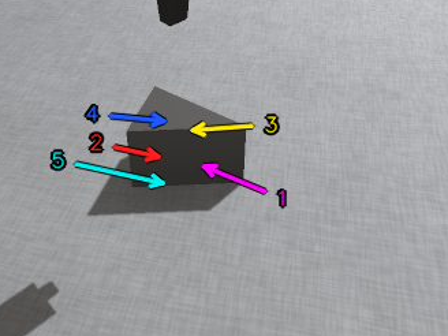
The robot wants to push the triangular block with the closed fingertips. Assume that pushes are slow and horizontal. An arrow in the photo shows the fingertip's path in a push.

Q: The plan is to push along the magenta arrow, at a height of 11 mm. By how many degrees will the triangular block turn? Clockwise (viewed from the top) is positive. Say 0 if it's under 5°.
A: -21
